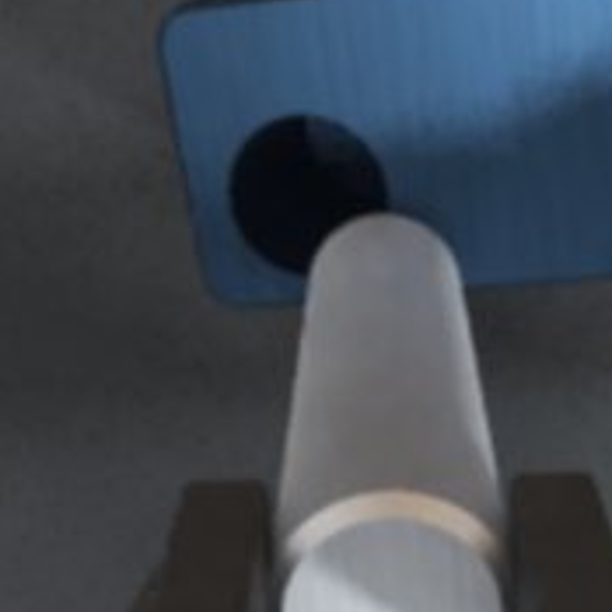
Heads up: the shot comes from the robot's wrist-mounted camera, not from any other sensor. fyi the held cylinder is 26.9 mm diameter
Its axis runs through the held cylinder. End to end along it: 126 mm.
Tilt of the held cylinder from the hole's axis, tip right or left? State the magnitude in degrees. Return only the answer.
11.1° left

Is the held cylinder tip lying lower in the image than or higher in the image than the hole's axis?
lower

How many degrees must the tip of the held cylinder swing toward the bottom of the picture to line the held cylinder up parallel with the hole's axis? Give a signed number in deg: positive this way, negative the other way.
-1.1

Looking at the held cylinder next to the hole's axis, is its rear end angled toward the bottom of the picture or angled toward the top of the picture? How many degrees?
1.1° up

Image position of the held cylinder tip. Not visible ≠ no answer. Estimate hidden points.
(384,285)

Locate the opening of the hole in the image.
(307,197)

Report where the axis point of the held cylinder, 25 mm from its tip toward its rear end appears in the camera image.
(385,327)

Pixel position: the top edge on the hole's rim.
(305,114)

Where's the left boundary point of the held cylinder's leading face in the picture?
(321,286)

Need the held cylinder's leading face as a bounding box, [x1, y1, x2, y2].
[321, 223, 447, 346]

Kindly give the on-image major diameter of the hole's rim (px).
168

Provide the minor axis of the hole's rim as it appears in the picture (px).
155

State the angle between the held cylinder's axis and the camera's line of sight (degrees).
15.9

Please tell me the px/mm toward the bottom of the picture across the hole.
5.5

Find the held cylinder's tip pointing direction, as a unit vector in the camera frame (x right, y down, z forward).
[-0.02, -0.40, 0.92]

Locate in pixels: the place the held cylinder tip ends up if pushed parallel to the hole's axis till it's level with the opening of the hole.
(386,282)
